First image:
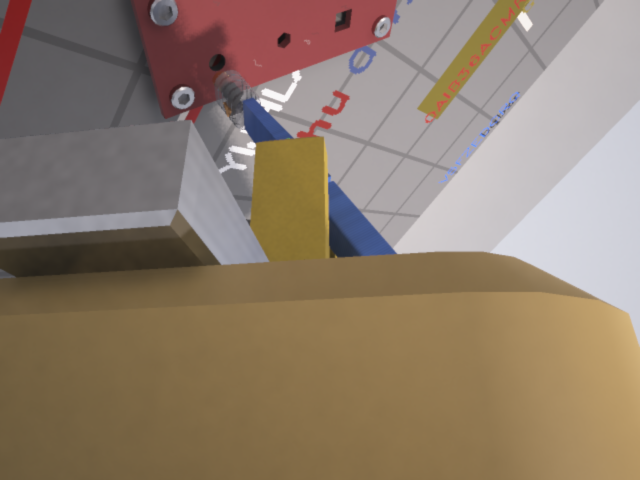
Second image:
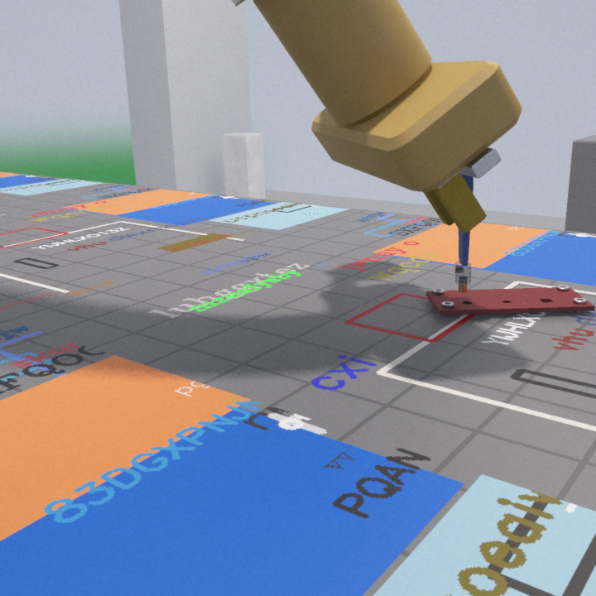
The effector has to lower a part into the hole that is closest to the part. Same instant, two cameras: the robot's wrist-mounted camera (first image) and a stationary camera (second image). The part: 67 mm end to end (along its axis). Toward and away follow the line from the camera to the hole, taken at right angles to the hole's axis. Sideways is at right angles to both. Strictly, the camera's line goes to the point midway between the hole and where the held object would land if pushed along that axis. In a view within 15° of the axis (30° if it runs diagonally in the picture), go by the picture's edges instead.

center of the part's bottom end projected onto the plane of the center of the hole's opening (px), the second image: (462, 302)
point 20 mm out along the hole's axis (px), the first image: (257, 105)

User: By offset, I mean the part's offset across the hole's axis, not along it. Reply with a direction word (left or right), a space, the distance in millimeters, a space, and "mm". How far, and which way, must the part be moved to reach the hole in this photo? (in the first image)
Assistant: right 2 mm

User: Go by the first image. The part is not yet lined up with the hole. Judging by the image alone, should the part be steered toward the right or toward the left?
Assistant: Toward the right
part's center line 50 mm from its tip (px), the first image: (332, 215)
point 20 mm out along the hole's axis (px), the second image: (469, 265)
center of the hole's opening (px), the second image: (467, 302)
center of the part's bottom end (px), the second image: (462, 291)
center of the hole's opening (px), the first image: (217, 62)

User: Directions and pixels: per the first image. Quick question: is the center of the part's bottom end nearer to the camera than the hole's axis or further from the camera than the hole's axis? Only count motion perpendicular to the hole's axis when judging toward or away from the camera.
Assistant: nearer
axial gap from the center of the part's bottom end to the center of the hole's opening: 6 mm
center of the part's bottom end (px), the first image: (219, 78)
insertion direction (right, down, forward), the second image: [0.03, 0.95, 0.30]
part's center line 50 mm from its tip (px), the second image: (464, 194)
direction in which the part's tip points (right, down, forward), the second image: [0.05, 0.95, 0.32]
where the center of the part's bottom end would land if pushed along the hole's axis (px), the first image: (208, 65)
